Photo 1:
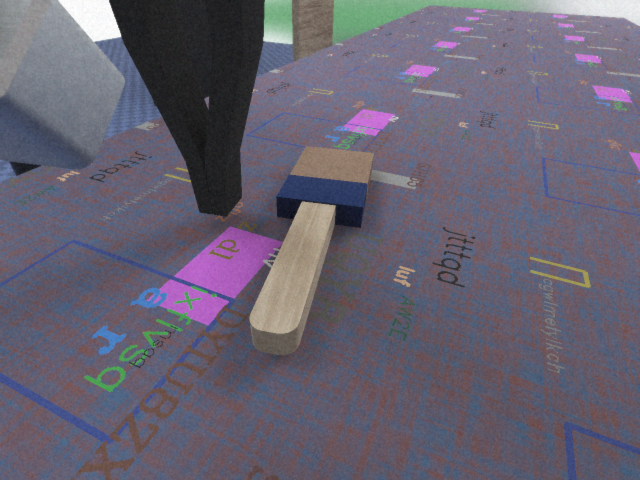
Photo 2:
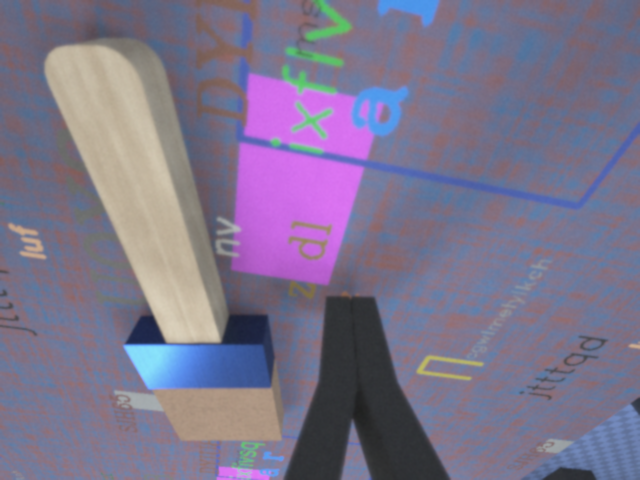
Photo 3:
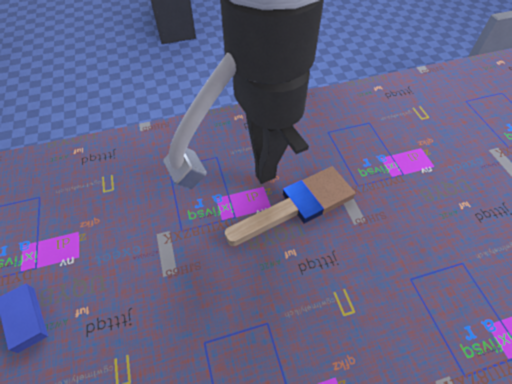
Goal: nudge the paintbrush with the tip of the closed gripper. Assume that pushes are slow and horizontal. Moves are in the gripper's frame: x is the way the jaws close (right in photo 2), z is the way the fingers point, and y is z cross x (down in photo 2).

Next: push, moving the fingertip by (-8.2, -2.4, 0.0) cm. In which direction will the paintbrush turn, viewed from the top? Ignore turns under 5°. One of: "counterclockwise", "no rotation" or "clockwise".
counterclockwise
